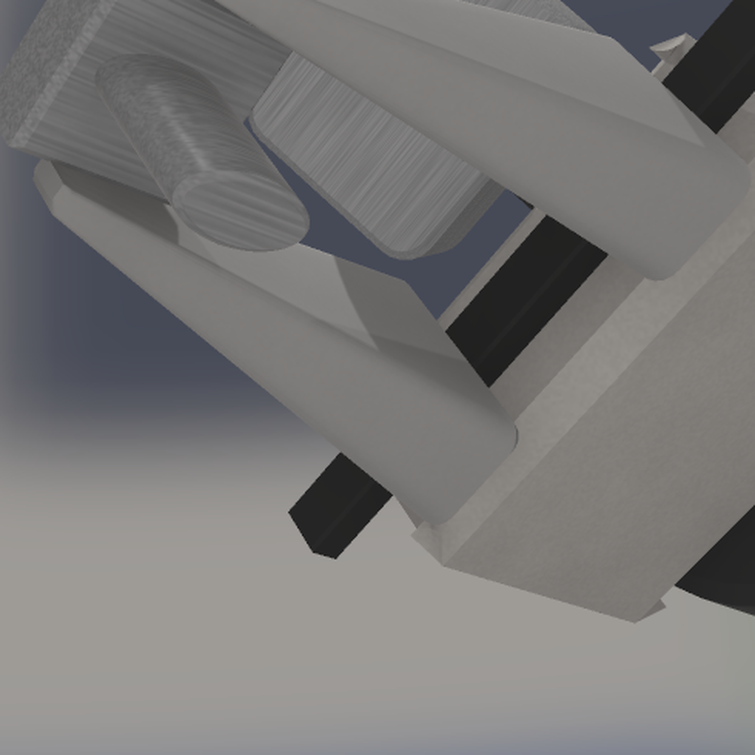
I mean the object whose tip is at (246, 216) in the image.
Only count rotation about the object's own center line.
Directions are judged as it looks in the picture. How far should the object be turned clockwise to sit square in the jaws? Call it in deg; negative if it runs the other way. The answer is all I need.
4
